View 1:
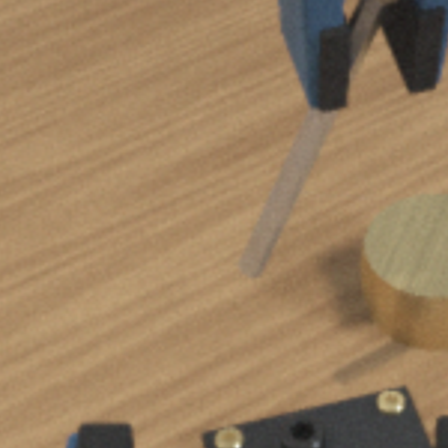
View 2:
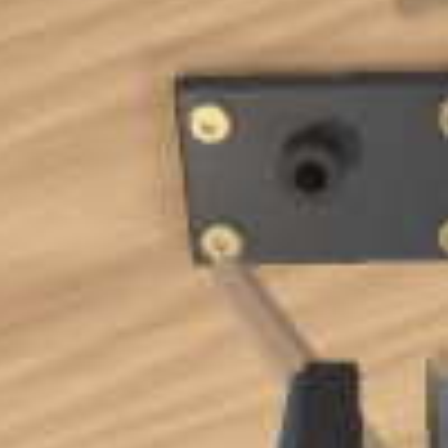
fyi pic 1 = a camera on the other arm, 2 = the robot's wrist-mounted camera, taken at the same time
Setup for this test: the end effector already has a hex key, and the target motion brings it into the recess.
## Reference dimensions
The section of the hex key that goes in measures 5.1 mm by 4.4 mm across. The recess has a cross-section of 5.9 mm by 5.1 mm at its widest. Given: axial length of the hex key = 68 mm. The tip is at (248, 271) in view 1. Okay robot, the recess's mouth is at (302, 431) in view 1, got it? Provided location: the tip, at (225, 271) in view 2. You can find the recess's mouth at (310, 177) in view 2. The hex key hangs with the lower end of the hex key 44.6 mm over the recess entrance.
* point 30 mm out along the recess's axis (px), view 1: (298, 340)
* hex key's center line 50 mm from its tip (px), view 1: (347, 60)
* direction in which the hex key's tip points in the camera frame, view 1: [-0.35, 0.66, 0.67]
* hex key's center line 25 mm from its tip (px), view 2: (296, 367)
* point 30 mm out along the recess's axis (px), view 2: (298, 269)
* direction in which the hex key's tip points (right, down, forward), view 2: [-0.40, -0.47, 0.79]
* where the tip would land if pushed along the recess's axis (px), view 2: (256, 131)
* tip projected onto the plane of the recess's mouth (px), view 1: (260, 413)

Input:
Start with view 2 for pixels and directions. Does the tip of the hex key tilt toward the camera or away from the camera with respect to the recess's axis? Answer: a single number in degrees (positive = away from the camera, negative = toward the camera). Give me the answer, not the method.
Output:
5.3

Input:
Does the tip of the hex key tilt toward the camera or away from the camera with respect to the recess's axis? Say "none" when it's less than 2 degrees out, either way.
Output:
away

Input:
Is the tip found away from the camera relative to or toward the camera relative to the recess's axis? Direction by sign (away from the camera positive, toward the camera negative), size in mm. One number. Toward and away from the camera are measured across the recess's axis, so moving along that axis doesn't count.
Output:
-5.7

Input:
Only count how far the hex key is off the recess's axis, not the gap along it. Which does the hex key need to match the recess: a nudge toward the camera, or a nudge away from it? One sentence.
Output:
It needs a nudge away from the camera.

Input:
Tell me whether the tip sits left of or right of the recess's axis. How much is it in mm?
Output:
left, 9.1 mm

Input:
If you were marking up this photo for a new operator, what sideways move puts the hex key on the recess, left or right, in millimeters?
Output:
Right, 9.1 mm

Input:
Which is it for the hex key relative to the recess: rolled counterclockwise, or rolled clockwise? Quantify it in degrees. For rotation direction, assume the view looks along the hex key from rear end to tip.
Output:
Unclear from this view: somewhere between 13.0 degrees clockwise and 21.0 degrees counterclockwise. I'd look again from closer, or from another side.

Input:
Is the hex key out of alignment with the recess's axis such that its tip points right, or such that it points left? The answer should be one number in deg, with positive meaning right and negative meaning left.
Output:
-23.2

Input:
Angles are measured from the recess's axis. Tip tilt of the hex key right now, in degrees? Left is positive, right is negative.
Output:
+23.2°
